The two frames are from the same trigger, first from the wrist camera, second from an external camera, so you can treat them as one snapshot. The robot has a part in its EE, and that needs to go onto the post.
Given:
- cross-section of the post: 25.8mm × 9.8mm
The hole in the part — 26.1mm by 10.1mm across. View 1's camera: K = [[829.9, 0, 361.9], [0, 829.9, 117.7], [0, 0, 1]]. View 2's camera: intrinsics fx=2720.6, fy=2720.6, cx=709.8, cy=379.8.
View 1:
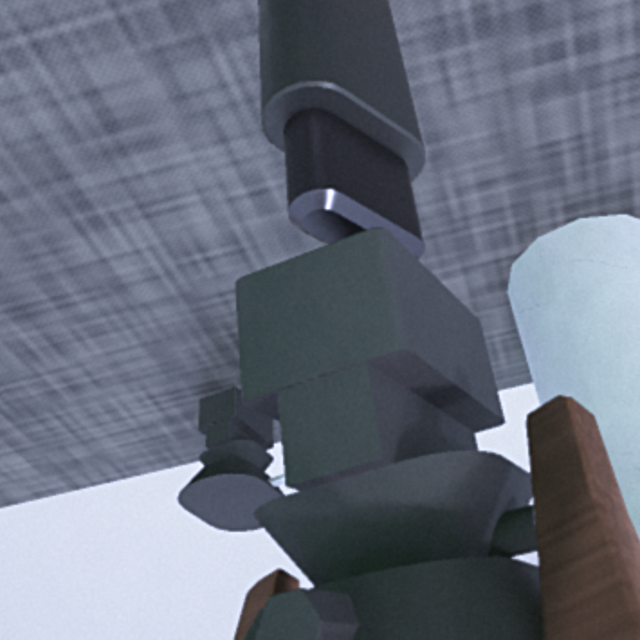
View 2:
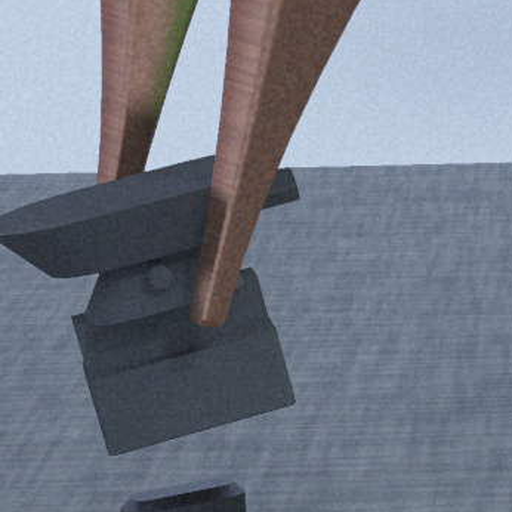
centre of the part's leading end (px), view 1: [368, 302]
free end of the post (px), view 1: [360, 243]
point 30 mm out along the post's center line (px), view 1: [385, 424]
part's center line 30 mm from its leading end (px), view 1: [408, 541]
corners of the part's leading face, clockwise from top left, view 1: [229, 279], [382, 222], [482, 321], [358, 362]
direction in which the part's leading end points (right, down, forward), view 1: [-0.15, -0.78, 0.60]
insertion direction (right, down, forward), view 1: [-0.11, -0.65, 0.75]
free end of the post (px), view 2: [182, 488]
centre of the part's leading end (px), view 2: [199, 419]
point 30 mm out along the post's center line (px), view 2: [172, 341]
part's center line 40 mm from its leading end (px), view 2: [143, 224]
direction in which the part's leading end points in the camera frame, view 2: [0.22, 0.94, 0.26]
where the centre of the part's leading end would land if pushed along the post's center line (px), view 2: [203, 489]
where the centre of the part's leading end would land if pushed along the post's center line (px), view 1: [357, 224]
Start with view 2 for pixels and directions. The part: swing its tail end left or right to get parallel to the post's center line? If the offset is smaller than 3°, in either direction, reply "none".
right
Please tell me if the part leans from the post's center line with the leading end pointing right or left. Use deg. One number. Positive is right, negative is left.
12
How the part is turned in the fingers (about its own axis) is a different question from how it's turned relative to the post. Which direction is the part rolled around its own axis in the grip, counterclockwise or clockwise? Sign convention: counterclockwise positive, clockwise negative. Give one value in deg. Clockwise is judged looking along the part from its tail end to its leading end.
-18
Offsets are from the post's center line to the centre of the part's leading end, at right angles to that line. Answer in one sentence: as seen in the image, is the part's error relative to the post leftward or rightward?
Its error is rightward.
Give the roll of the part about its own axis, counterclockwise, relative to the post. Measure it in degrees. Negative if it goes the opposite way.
-19
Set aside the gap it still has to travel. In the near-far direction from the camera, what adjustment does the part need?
Move it farther from the camera.
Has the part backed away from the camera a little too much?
No
